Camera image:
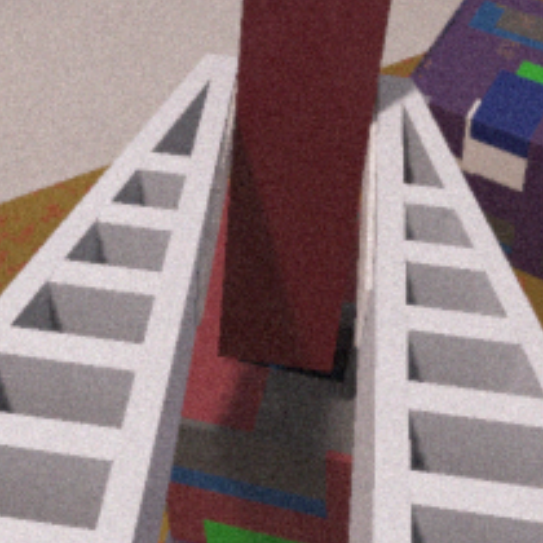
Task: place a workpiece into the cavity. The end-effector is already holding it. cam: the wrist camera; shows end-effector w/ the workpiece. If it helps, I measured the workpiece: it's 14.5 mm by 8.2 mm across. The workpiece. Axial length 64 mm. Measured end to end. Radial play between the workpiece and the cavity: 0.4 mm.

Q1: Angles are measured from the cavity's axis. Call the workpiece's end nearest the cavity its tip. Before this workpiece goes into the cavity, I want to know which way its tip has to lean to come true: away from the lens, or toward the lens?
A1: Away from the lens

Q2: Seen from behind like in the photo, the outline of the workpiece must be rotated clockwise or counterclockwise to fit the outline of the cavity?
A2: clockwise

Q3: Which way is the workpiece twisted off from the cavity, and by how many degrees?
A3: Counterclockwise, 8°

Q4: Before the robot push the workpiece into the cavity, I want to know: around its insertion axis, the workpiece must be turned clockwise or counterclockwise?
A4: Clockwise

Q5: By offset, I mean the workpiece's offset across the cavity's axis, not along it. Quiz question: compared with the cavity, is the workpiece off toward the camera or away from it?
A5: Toward it

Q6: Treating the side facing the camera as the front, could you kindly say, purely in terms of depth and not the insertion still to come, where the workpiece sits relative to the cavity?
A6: In front of it

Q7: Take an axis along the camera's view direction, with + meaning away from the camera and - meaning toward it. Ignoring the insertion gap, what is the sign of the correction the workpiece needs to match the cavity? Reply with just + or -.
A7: +

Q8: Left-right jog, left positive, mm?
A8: -2.6 mm

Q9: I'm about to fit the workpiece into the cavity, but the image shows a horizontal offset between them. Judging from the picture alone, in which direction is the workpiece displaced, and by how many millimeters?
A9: Left, 2.6 mm.

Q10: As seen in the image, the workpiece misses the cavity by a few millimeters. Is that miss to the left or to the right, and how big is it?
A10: To the left, 2.6 mm

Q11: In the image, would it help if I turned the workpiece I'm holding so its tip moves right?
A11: Yes

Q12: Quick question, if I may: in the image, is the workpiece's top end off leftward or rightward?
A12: It is off 6° rightward.

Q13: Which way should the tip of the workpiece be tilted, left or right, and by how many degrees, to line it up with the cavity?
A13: Right, 6 degrees
